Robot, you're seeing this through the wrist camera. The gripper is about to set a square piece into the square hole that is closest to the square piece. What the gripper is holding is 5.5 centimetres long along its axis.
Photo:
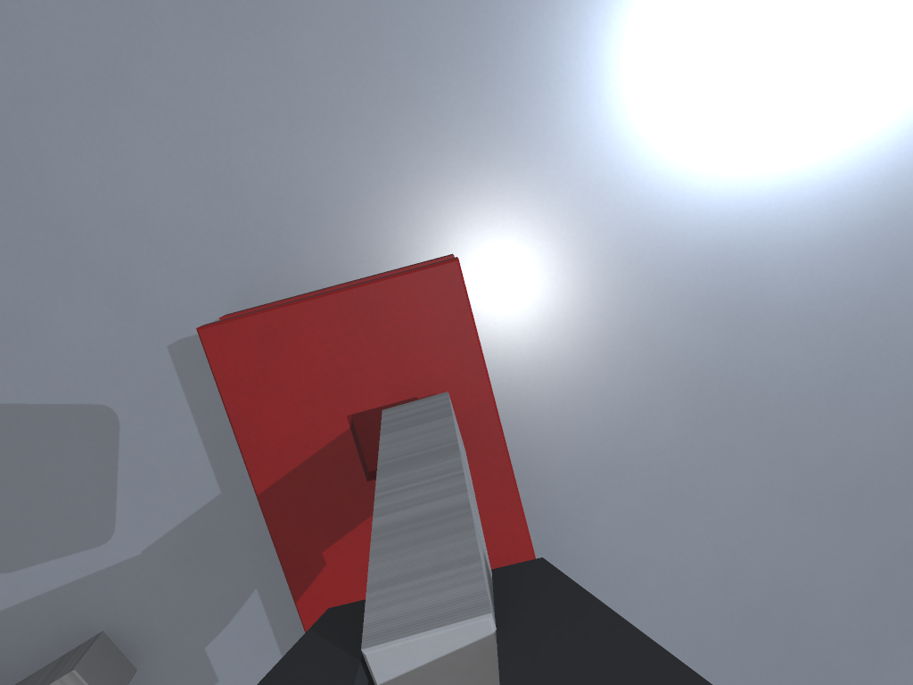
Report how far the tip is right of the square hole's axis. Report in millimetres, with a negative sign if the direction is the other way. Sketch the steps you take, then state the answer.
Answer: Tip at (424, 429), square hole at (391, 439)
Gap along the axis ≈ 2.2 mm
Pushed straight in, it lands at (424, 426)
Its miss has a component of 32.1 px right
Scale that way ≈ 5.46 px/mm
Offset = 32.1 / 5.46 = 5.9 mm
So: 5.9
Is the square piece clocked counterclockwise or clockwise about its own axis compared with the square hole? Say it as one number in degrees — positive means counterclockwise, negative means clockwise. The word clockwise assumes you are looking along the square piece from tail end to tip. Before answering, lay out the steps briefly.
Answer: Across its tip, its midline runs from (392, 439) to (456, 420)
Matched to the square hole, that would run from (392, 438) to (456, 421)
So it's rolled about 1° counterclockwise
So: 1
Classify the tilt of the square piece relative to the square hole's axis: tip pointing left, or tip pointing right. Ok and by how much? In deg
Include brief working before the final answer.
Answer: Tip at (424, 429)
50 mm back along its center line: (441, 644)
If it were straight, that would be at (432, 601)
The difference has a component of 11.1 px right
At about 10.15 px/mm, that's 11.1 / 10.15 = 1.1 mm
Its tail end leans asin(1.1 / 50) = 1° that way, so its tip points left
So: 1 degree left
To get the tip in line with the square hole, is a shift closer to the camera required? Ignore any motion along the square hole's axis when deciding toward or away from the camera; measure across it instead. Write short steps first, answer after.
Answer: Tip at (424, 429), square hole at (391, 439)
Gap along the axis ≈ 2.2 mm
Pushed straight in, it lands at (424, 426)
Its miss has a component of 14.4 px closer to the camera
Scale that way ≈ 5.19 px/mm
Offset = 14.4 / 5.19 = 2.8 mm
So: no
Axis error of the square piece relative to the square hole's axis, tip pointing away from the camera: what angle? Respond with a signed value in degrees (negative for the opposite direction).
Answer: -6
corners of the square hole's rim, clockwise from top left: (346, 415), (417, 396), (435, 462), (367, 481)
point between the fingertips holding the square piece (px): (444, 609)
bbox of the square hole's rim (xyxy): [346, 396, 435, 481]
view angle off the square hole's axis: 20 degrees
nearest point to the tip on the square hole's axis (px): (391, 443)
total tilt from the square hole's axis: 6 degrees
